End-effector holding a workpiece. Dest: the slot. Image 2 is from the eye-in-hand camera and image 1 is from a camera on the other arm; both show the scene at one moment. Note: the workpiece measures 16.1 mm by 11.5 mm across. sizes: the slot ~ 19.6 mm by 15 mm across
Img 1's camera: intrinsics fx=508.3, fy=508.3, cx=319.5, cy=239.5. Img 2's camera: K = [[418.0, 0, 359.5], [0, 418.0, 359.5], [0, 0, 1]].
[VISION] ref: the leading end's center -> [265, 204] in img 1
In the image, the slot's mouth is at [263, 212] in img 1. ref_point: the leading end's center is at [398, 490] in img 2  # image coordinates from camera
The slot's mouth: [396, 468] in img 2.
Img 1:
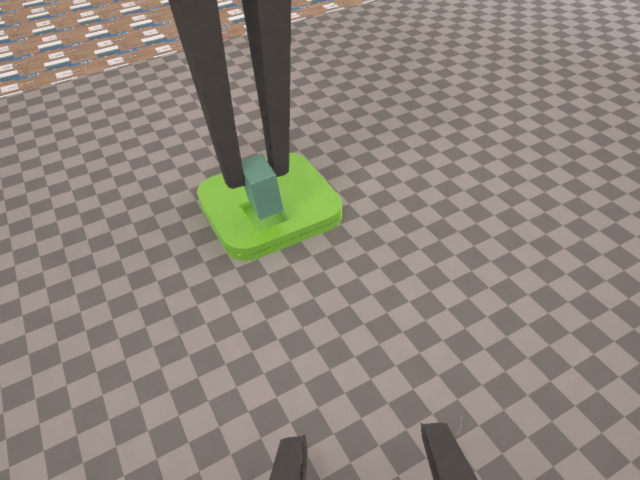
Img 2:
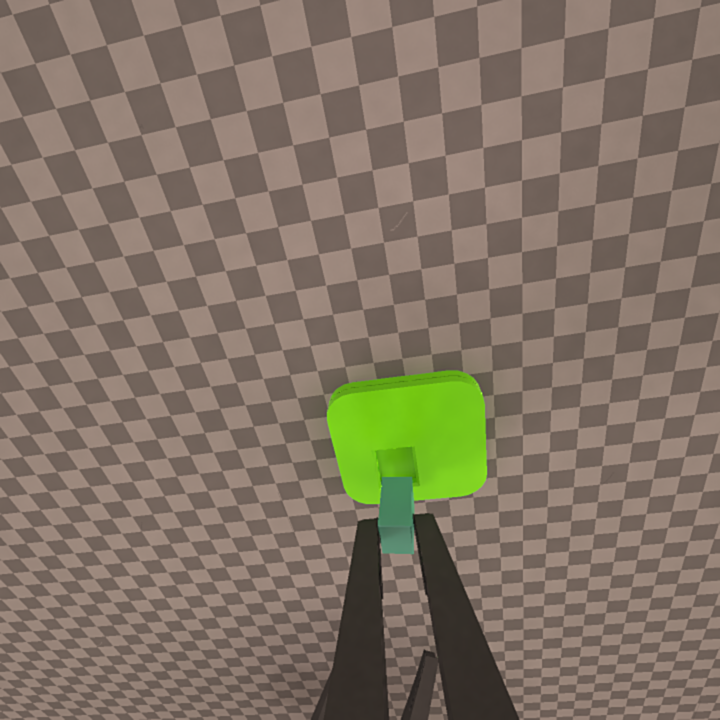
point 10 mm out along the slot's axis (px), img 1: [261, 195]
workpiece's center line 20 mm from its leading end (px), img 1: [257, 171]
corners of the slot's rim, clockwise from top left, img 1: [241, 205], [269, 195], [287, 218], [257, 230]
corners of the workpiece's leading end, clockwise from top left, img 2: [382, 476], [411, 476], [414, 503], [386, 503]
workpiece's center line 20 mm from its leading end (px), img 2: [396, 535]
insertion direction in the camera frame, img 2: [0.04, -0.48, 0.88]
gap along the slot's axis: 7.7 mm
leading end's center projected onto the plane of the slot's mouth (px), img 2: [397, 476]
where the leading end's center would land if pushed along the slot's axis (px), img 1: [267, 217]
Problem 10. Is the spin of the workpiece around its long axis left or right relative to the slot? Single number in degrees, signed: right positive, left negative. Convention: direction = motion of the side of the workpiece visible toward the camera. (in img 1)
-3
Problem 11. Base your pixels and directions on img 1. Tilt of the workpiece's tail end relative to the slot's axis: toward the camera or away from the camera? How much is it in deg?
toward, 5°
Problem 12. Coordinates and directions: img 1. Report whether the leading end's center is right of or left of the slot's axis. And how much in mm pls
right, 1.3 mm
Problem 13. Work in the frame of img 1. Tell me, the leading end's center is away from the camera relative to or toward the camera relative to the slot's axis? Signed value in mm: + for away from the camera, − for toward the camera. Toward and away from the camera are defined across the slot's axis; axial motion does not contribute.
-4.0
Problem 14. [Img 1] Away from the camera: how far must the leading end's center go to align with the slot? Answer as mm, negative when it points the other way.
4.0
